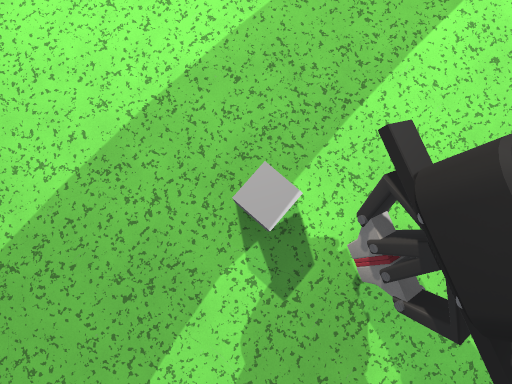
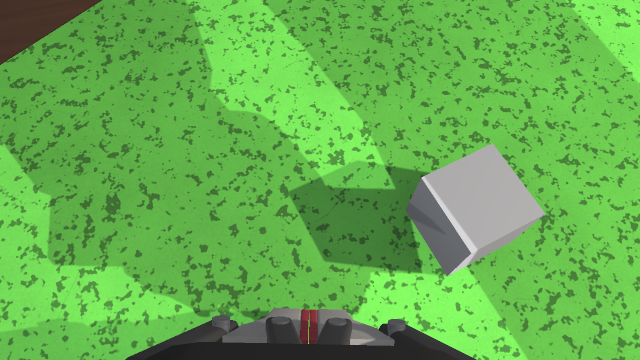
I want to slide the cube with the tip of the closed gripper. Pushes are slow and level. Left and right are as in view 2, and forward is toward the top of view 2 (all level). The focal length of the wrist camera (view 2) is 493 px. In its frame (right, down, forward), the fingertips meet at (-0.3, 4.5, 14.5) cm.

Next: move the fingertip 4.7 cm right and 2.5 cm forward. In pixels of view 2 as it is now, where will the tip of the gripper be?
(456, 250)

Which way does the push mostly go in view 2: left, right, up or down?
right

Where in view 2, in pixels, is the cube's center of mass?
(469, 211)

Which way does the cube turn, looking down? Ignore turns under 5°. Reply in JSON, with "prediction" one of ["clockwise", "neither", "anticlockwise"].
{"prediction": "anticlockwise"}

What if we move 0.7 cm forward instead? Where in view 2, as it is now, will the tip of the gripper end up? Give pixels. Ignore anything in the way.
(308, 309)

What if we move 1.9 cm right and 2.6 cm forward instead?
(369, 248)
